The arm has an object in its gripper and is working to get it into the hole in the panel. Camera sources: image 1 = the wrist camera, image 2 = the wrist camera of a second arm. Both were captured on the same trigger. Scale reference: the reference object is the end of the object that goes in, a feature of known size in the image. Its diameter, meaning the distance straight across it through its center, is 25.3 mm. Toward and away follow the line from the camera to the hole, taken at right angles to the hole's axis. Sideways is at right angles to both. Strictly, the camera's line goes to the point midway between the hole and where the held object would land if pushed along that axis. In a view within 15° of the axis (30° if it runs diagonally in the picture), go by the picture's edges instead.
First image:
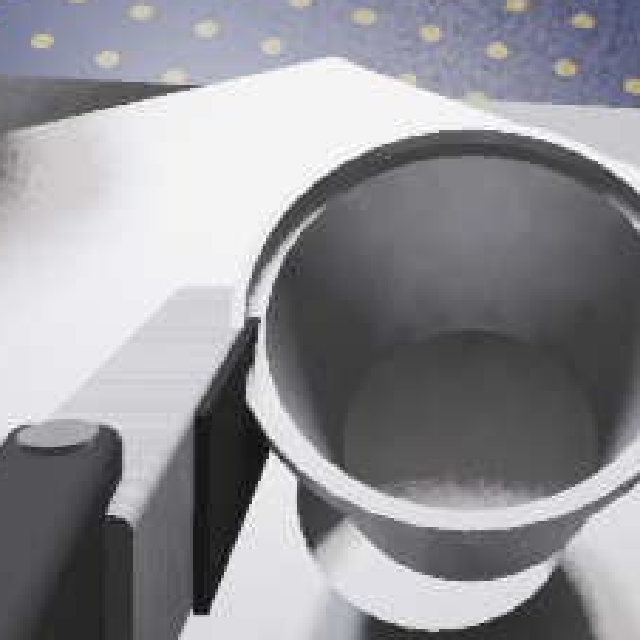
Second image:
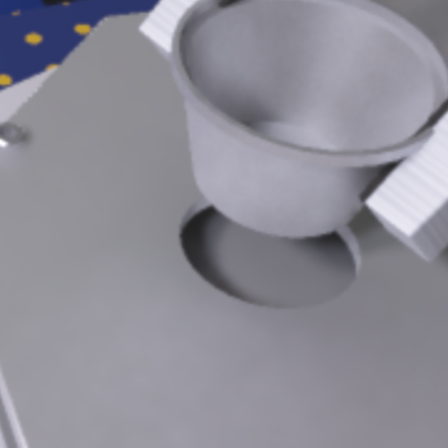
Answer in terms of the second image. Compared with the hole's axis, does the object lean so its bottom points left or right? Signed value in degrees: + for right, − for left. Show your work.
Bottom at (277, 177)
20 mm back along its center line: (308, 74)
If it were straight, that would be at (303, 71)
The difference has a component of 5.6 px right
At about 7.34 px/mm, that's 5.6 / 7.34 = 0.8 mm
Its rear end leans asin(0.8 / 20) = 2° that way, so its bottom points left
So: -2
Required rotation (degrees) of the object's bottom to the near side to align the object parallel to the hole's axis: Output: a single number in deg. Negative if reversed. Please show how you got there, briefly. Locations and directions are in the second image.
Bottom at (277, 177)
20 mm back along its center line: (308, 74)
If it were straight, that would be at (303, 71)
The difference has a component of 1.9 px to the near side
At about 4.17 px/mm, that's 1.9 / 4.17 = 0.5 mm
Its rear end leans asin(0.5 / 20) = 1° that way, so its bottom points to the far side
So: 1
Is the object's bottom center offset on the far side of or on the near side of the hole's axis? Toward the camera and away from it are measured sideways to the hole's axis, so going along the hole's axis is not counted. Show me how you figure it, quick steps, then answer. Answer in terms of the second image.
The second image: bottom at (277, 177), hole at (269, 243)
The first image: bottom at (469, 445), hole at (437, 487)
Let g be the gap along the axis, d the offset away from the second image's camera, and s the offset to the right in the second image
s ≈ -1.2 mm
In the second image it looks 10.1 mm out along the axis: 0.74 g + 0.67 d = 10.1
In the first image it looks 3.8 mm out along the axis: 0.48 g - 0.7 d - 0.53 s = 3.8
Solving: g = 10.9 mm, d = 3.0 mm
So: Far side
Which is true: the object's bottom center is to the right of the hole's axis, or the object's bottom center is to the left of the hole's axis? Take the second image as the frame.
Left
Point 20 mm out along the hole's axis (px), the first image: (445, 371)
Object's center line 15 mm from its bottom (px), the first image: (471, 352)
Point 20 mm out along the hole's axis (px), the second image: (294, 145)
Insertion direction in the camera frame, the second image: [0.01, 0.75, 0.67]
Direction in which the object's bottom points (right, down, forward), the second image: [-0.02, 0.72, 0.69]
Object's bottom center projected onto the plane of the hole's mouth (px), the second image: (264, 229)
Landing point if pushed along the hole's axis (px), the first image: (464, 505)
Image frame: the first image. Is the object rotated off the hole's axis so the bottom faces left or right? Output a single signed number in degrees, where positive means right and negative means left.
3
